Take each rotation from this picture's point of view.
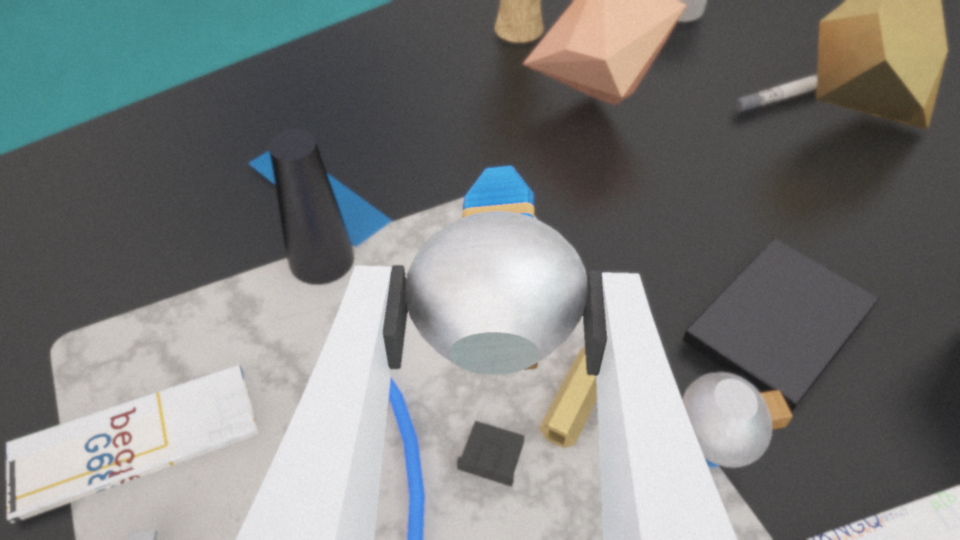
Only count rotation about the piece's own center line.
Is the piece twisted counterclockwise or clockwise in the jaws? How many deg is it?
10 degrees counterclockwise
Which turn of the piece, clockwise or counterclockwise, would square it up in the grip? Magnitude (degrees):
10 degrees clockwise
